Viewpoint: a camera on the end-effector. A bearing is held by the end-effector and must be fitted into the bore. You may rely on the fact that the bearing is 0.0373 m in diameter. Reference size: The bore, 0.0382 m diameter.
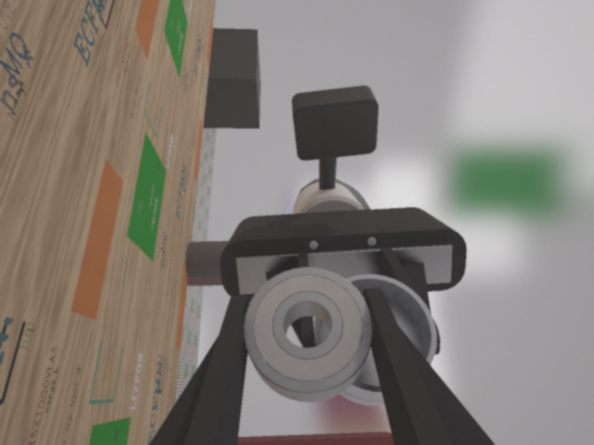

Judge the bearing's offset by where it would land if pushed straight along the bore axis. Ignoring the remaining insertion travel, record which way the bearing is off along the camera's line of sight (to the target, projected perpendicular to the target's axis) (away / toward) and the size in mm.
Toward, 11.9 mm
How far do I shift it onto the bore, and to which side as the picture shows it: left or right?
20.8 mm to the right
